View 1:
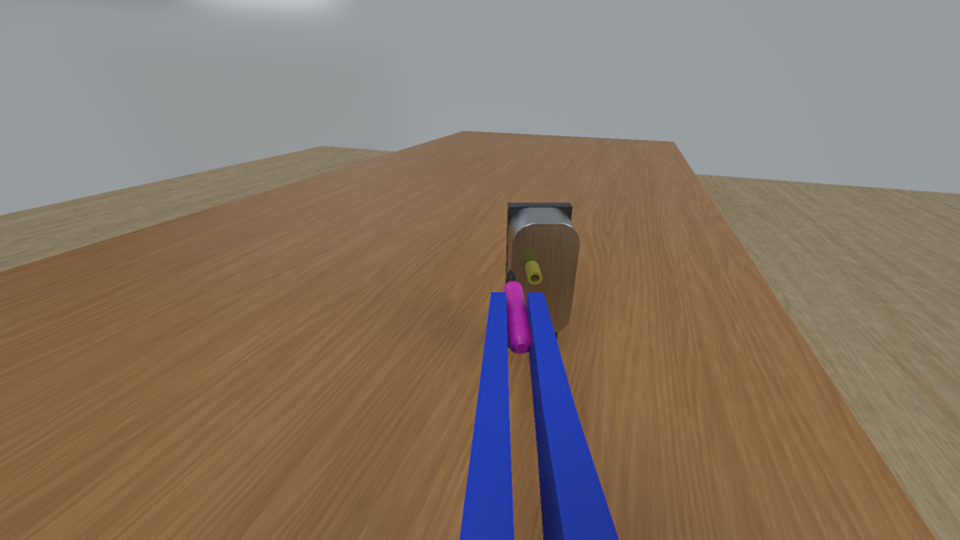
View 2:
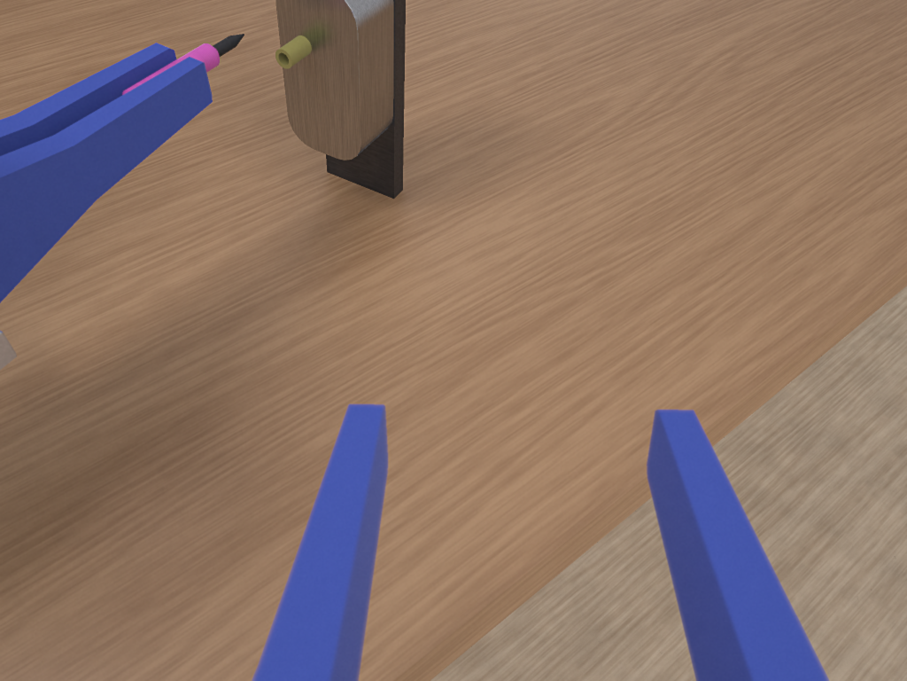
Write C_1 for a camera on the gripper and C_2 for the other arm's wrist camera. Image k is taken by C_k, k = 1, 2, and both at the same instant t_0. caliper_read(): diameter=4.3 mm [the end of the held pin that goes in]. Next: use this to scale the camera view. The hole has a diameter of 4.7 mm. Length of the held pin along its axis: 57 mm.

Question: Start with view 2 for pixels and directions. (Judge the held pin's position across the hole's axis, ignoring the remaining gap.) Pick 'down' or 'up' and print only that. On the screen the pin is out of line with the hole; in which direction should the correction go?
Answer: down
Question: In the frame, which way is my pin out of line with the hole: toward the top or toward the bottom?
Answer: top
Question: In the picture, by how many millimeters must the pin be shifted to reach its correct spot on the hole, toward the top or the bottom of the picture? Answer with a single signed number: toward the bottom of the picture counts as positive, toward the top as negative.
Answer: +14.2 mm
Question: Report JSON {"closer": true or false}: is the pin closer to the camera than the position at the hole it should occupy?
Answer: {"closer": false}
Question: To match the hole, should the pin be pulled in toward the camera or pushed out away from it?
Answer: Pulled in
